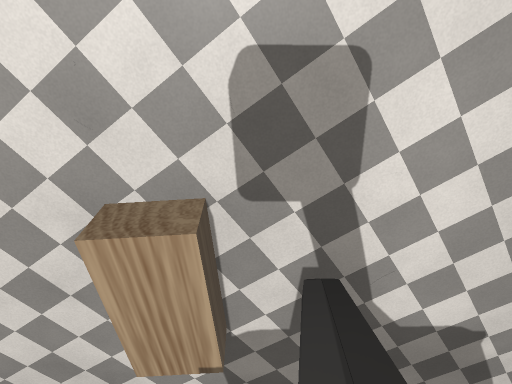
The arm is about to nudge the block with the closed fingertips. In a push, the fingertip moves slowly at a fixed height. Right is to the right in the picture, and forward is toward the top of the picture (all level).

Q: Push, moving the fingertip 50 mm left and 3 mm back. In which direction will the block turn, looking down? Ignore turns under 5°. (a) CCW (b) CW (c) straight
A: c

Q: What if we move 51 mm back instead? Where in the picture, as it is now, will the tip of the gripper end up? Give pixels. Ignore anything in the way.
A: [307, 367]

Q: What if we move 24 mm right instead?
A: [384, 285]

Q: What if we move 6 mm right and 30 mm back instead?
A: [325, 336]
